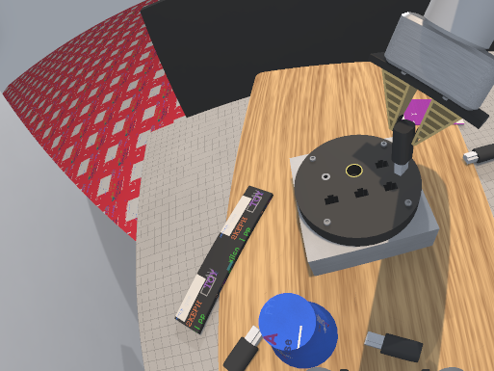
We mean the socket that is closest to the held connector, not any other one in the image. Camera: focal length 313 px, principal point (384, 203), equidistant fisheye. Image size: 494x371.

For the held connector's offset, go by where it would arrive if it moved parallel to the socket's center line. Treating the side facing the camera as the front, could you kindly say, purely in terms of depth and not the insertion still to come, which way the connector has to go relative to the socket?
Toward the front
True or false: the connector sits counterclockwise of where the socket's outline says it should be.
True.
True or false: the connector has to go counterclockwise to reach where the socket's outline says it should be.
False.
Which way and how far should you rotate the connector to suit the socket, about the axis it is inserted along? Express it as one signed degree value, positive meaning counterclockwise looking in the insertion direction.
-38°
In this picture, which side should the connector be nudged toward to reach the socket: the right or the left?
It should be nudged toward the left.
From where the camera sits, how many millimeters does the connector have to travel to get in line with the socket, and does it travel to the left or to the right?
7.4 mm, to the left
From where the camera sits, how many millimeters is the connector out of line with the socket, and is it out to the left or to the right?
7.4 mm, to the right
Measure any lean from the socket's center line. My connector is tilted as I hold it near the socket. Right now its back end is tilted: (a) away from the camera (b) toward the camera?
a
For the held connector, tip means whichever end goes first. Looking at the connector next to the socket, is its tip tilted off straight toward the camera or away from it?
Its tip is tilted off toward the camera.
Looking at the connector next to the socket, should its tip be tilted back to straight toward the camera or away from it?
Its tip should be tilted back away from the camera.
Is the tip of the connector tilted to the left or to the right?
The tip is tilted to the right.
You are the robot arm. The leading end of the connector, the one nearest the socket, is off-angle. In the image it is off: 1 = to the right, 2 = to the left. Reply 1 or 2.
1
